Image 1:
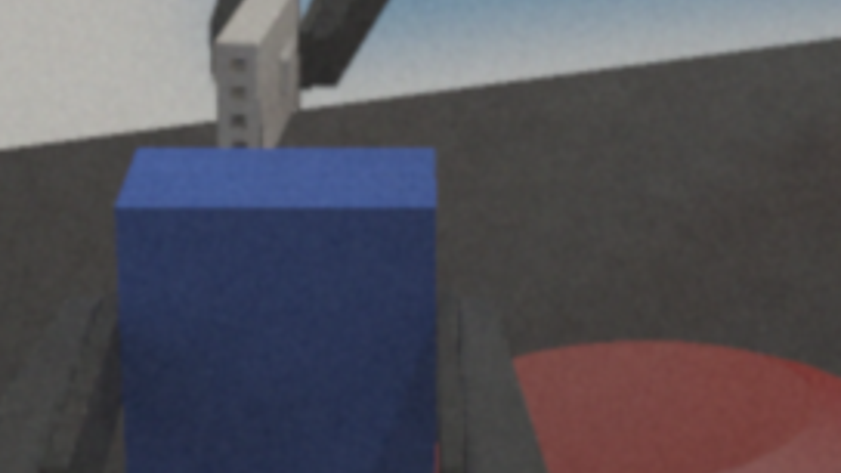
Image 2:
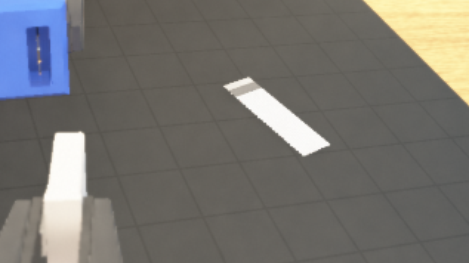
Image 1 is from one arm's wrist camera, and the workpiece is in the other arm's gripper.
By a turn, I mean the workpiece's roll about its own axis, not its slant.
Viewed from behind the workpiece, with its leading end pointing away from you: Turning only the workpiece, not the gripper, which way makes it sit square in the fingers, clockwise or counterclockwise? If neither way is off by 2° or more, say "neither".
neither

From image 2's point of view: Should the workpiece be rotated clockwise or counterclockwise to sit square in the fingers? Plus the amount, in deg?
0.0°

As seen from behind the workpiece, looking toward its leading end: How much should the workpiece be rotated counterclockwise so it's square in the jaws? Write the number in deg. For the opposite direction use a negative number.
0.0

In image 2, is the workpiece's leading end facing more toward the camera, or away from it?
away
